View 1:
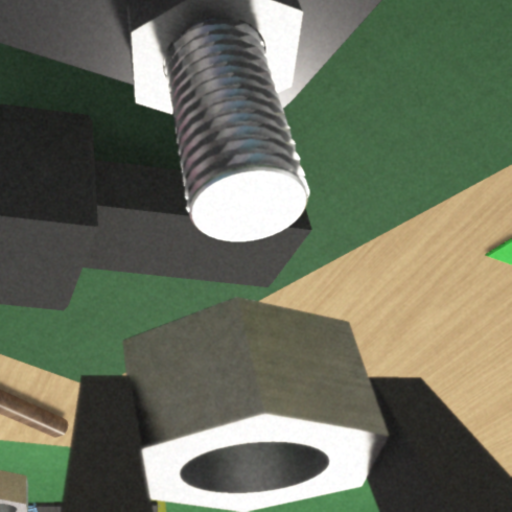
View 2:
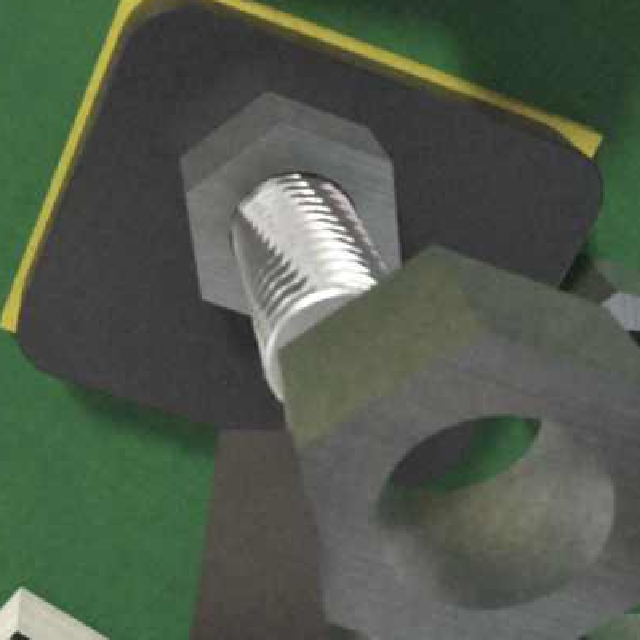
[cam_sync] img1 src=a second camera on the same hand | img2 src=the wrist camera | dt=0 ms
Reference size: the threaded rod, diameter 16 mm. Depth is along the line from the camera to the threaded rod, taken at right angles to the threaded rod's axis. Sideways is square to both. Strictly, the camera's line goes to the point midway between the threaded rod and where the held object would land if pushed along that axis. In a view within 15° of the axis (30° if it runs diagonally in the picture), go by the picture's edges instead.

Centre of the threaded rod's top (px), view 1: (248, 208)
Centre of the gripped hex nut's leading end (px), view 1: (229, 359)
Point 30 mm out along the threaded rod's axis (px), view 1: (298, 424)
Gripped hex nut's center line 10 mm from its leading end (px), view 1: (246, 438)
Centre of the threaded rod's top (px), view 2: (343, 358)
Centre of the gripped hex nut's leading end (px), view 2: (444, 406)
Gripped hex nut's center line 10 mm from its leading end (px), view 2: (479, 483)
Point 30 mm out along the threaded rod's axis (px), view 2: (422, 567)
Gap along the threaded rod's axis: 18.9 mm
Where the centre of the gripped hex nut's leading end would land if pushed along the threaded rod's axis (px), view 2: (389, 299)
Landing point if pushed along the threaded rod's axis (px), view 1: (207, 237)
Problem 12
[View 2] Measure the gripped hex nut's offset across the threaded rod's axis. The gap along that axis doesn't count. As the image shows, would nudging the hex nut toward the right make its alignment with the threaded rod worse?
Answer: Yes
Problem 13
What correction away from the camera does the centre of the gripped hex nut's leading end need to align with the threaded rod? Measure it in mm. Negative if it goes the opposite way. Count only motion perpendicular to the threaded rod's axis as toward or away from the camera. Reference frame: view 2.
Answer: +4.3
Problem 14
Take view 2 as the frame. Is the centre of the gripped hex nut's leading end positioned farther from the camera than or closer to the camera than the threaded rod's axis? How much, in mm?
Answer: 4.3 mm closer
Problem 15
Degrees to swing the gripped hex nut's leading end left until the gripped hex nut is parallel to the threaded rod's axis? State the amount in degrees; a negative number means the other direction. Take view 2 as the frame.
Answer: +2
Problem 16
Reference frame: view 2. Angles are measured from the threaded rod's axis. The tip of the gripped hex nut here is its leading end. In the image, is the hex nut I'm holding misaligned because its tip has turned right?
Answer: Yes
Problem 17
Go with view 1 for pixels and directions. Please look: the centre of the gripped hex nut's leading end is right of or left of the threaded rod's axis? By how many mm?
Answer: 6.0 mm left
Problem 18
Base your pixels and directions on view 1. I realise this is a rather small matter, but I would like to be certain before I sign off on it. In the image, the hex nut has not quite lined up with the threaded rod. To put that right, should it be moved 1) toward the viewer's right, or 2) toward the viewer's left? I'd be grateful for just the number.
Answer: 1
